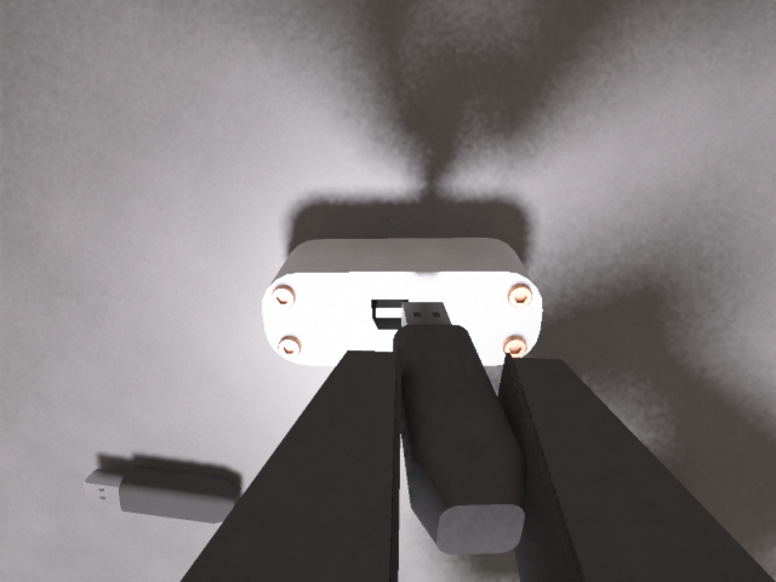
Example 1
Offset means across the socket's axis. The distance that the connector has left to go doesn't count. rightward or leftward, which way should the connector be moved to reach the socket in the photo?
leftward
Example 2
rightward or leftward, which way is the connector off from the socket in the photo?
rightward
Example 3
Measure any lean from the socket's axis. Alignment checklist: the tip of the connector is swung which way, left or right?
left
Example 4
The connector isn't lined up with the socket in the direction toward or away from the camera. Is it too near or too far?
Too near
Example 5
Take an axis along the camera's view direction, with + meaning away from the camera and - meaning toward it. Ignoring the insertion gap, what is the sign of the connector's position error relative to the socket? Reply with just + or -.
-
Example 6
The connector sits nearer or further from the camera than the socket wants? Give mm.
Nearer, 6.0 mm.
